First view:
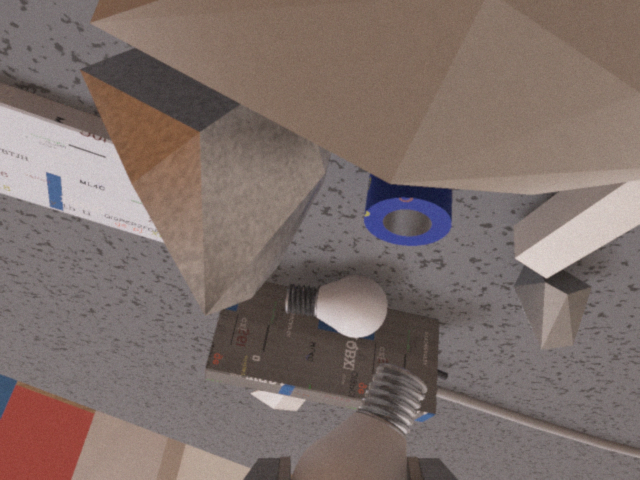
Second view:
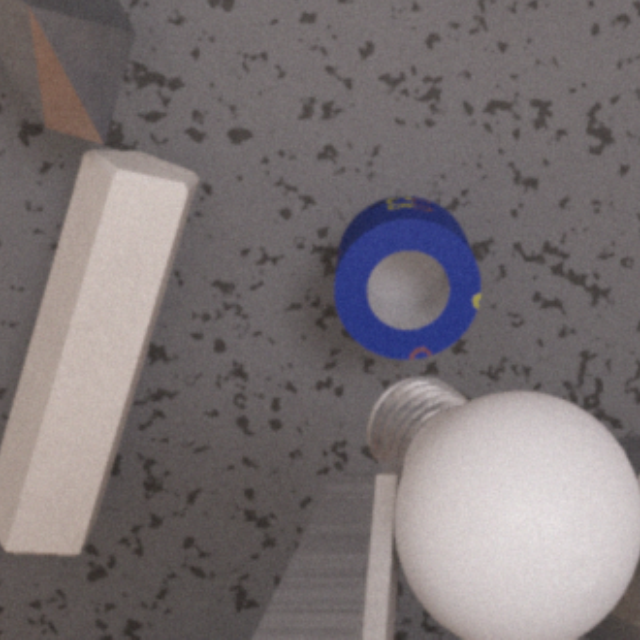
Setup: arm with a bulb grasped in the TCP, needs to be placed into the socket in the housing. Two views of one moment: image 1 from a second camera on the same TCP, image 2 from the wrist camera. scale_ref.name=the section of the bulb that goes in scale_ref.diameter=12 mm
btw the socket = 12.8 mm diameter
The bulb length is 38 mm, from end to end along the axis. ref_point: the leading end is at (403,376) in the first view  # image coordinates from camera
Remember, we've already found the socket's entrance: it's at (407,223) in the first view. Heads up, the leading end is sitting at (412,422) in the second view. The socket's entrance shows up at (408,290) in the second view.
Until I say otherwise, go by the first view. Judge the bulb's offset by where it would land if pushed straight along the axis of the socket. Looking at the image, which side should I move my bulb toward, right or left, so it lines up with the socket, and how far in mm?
Left, 1.8 mm
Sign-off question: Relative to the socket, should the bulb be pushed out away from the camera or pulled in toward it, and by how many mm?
Out away from the camera, 3.1 mm
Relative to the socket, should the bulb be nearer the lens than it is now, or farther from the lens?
Farther
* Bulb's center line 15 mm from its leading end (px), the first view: (373,441)
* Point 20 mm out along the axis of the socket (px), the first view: (401,292)
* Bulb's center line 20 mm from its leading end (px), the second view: (489,491)
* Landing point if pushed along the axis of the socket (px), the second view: (399,310)
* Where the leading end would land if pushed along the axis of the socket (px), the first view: (414,217)
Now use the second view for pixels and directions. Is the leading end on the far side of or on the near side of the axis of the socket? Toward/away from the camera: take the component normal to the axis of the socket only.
Far side
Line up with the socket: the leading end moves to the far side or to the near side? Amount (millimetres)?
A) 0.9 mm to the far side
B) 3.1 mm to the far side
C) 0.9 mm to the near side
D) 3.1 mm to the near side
D
